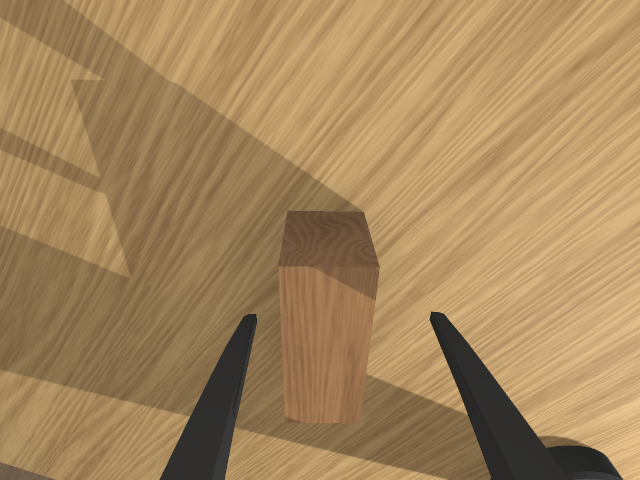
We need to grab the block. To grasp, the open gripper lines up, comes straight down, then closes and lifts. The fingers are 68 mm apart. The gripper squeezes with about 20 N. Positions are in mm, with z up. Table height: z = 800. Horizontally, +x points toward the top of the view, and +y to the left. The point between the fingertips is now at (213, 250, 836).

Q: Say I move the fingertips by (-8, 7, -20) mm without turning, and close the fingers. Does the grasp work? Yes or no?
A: Yes

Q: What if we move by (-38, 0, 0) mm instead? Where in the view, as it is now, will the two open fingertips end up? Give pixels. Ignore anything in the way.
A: (264, 382) and (416, 380)

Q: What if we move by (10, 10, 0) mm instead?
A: (227, 297) and (407, 295)
